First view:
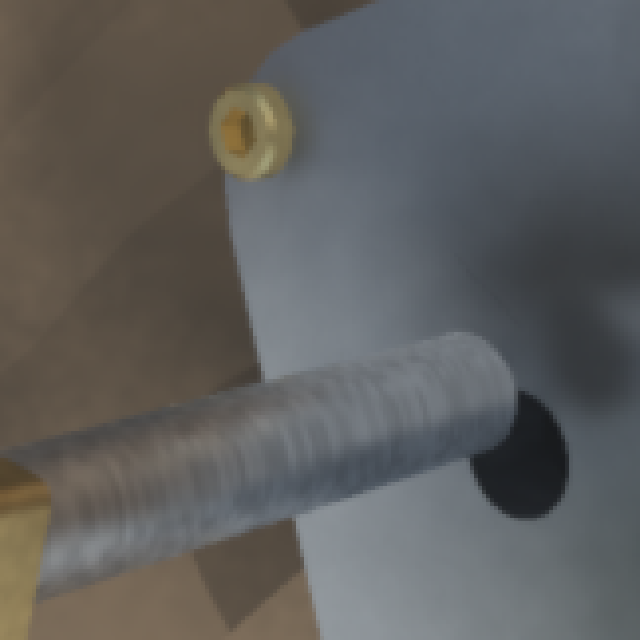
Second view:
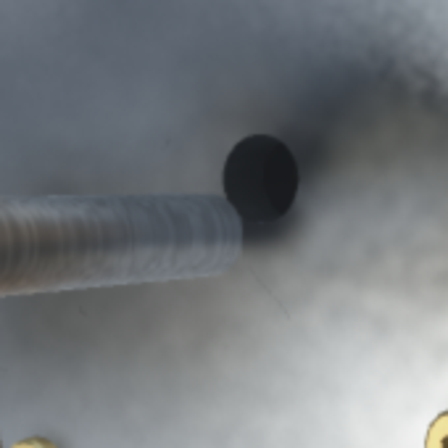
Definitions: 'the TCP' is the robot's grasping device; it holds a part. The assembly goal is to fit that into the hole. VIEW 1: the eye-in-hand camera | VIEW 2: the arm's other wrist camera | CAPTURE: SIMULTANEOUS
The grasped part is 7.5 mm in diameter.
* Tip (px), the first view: (467, 392)
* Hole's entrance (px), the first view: (516, 454)
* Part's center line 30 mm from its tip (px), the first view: (91, 504)
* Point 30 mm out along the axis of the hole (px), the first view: (153, 566)
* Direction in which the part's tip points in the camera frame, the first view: [0.63, -0.09, 0.77]
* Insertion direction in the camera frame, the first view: [0.67, -0.09, 0.74]
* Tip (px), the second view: (209, 234)
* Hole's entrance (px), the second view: (259, 178)
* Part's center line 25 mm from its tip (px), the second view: (20, 244)
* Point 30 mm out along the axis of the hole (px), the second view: (60, 181)
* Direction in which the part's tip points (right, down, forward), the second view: [0.59, 0.11, 0.80]
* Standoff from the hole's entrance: 6.0 mm
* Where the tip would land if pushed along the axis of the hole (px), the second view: (243, 231)
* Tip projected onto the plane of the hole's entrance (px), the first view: (529, 375)

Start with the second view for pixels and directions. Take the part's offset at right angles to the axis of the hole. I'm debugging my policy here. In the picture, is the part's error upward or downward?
Downward

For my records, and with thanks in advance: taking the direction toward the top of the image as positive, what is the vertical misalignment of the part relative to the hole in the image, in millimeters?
-5.0 mm

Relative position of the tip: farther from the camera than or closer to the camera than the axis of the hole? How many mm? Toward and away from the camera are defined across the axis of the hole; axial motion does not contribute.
Farther, 2.1 mm

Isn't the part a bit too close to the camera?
No

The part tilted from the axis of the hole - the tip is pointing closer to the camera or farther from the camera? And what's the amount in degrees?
Closer, 3°

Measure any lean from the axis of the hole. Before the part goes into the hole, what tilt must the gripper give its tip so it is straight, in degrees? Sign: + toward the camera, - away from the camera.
-3°

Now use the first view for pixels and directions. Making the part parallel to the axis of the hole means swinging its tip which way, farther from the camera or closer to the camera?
Closer

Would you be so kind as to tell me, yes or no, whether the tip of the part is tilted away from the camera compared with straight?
Yes
